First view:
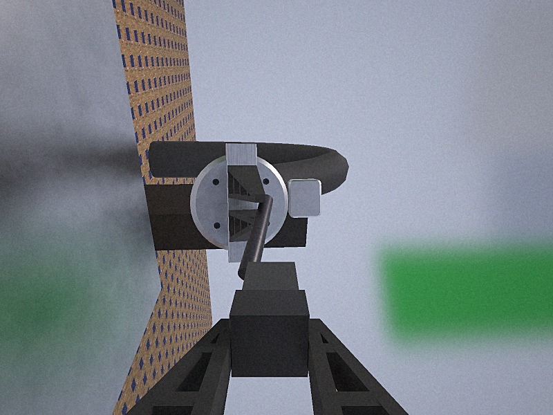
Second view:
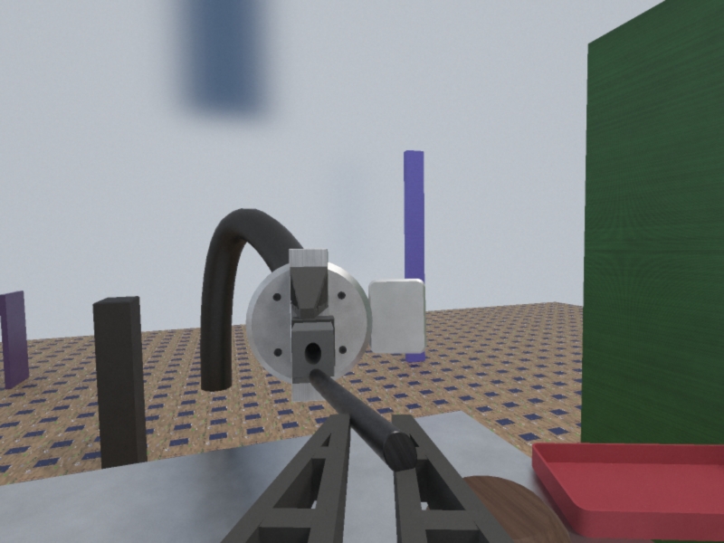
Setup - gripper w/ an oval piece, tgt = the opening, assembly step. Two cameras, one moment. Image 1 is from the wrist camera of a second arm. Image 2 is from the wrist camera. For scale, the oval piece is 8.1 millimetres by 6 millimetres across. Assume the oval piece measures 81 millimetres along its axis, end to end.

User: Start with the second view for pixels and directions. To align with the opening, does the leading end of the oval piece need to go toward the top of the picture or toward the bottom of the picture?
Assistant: up
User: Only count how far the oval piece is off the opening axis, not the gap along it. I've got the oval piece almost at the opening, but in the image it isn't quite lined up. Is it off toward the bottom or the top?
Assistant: bottom
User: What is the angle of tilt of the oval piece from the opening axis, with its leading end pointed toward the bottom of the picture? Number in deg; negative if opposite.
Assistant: +4.2
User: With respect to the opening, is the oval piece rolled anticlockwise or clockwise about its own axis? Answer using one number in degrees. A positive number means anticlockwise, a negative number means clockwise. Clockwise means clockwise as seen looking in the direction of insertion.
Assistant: +26.3
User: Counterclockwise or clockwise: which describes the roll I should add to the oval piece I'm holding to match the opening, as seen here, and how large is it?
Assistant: Clockwise, 26.3°.
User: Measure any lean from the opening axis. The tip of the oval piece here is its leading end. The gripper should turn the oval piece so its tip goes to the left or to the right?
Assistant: So the tip goes to the right.
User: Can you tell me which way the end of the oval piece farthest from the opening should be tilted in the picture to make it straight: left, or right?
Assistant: Left
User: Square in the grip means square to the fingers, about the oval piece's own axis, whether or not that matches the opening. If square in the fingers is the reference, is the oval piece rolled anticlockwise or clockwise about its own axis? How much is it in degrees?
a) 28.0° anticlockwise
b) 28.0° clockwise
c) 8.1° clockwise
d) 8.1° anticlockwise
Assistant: a
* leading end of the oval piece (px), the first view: (247, 275)
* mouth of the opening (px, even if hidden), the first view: (271, 280)
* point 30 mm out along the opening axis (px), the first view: (272, 251)
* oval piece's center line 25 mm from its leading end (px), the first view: (255, 243)
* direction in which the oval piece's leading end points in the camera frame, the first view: [-0.07, 0.39, -0.92]
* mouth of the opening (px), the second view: (312, 353)
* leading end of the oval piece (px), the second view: (317, 379)
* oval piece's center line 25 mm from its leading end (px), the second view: (332, 392)
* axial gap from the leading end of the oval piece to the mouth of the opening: 0.7 mm
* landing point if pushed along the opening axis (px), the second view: (317, 378)
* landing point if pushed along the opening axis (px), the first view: (247, 276)
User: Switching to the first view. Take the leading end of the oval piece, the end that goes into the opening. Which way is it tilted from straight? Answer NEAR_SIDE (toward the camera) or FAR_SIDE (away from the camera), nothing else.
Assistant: FAR_SIDE
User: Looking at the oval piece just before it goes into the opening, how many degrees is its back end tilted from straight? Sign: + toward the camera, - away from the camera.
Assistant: +10.6°
